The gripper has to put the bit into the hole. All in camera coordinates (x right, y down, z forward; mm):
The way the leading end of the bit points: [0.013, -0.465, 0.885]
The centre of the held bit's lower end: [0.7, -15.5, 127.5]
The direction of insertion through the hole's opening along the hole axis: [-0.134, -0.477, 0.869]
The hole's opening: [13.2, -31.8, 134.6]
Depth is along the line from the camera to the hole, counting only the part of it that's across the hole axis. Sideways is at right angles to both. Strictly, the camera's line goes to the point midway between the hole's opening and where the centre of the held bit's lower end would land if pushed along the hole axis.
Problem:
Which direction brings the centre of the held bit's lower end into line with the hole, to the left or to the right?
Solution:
right
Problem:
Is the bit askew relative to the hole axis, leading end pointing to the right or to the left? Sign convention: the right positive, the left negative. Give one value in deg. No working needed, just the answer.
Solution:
+7
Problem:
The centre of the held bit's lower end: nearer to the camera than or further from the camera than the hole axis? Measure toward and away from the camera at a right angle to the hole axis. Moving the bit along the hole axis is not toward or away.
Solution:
further
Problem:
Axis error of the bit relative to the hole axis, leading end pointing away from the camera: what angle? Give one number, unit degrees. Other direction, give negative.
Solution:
+5
